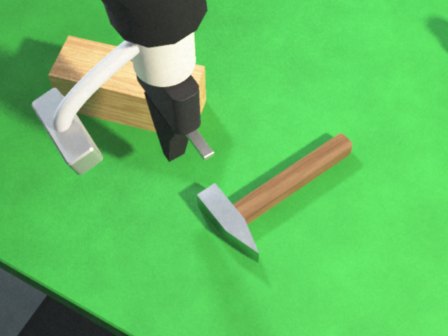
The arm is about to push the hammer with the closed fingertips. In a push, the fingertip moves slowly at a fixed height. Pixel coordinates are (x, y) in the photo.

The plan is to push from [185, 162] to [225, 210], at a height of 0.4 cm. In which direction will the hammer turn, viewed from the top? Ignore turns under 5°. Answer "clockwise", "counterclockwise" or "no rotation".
no rotation
